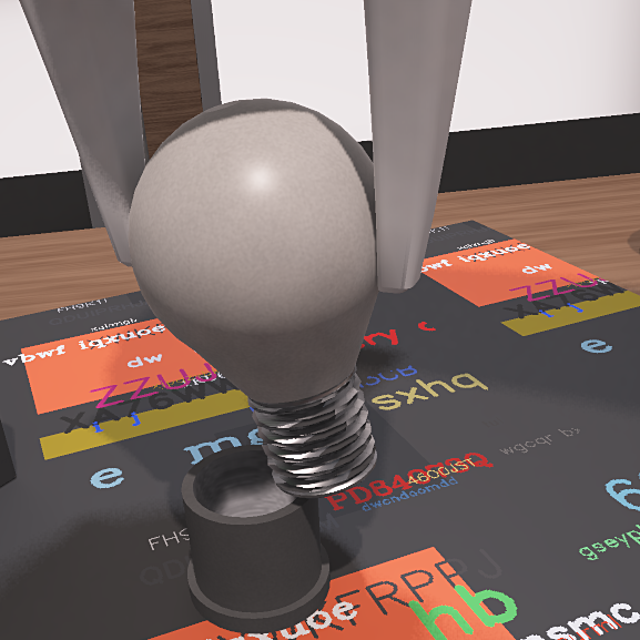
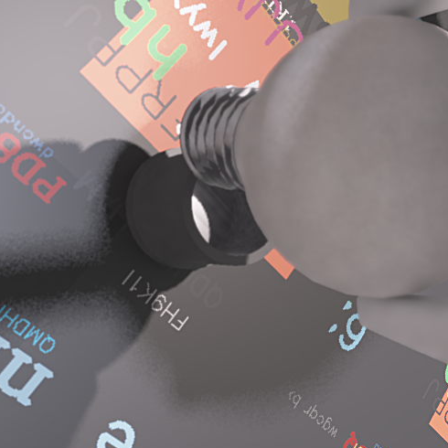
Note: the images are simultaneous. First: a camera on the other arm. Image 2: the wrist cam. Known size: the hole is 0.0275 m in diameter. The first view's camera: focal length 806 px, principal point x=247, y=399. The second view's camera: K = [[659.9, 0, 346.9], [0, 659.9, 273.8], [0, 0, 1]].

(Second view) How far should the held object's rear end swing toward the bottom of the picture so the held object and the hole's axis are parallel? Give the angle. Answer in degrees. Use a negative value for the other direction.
-11

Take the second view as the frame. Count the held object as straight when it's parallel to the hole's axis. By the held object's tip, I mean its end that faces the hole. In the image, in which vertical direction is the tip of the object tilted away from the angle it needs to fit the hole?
Up

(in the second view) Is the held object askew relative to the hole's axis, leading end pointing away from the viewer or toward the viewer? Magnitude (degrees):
toward, 1 deg

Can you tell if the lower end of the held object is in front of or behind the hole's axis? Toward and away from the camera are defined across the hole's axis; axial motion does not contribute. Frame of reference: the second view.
in front
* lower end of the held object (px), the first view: x=325, y=468
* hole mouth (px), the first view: x=248, y=481
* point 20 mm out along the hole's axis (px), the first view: x=241, y=411
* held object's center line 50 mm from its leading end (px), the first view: x=270, y=273
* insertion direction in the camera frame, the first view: [0.09, 0.86, 0.49]
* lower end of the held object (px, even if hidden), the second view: x=221, y=136
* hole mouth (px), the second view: x=238, y=205
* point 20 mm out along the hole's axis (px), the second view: x=280, y=202
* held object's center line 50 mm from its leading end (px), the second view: x=351, y=156
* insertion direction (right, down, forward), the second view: [-0.65, -0.04, 0.76]
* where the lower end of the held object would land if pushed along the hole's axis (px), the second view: x=214, y=138
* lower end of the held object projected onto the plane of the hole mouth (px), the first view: x=326, y=481
